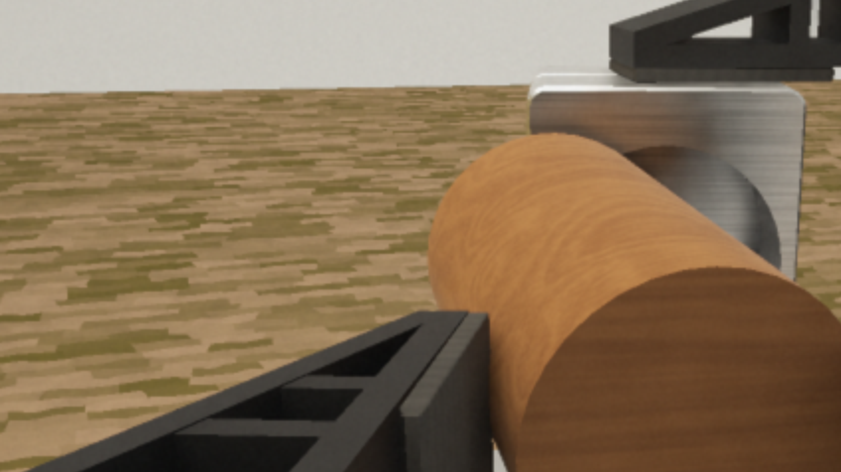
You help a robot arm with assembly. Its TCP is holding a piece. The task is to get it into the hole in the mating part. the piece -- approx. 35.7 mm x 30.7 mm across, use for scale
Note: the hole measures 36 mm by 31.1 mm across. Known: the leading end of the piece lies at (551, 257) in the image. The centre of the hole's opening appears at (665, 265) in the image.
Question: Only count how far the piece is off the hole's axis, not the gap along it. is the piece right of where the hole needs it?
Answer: no
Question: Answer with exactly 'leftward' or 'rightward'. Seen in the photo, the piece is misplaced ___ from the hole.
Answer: leftward
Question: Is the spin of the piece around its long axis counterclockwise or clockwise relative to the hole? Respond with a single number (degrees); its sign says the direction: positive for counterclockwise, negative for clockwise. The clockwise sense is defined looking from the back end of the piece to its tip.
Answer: -3
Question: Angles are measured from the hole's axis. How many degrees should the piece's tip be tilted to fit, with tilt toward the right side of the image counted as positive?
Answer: 12°
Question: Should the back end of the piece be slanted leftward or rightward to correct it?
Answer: It should be slanted leftward.
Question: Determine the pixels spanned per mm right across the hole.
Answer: 7.5
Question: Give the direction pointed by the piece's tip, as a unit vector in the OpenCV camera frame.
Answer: [-0.30, -0.39, 0.87]
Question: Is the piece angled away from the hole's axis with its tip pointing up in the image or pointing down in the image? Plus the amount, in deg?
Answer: Up, 2°
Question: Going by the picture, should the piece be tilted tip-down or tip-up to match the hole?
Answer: tip-down
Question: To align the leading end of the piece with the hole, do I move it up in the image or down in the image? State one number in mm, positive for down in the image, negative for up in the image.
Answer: 2.8
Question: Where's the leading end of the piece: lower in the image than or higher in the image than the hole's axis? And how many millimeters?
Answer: Higher, 2.8 mm
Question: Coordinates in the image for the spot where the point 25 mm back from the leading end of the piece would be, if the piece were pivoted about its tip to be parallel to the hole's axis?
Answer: (550, 313)
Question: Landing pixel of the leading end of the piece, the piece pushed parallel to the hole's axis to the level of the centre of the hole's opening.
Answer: (551, 246)
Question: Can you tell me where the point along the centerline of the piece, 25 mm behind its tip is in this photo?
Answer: (600, 320)
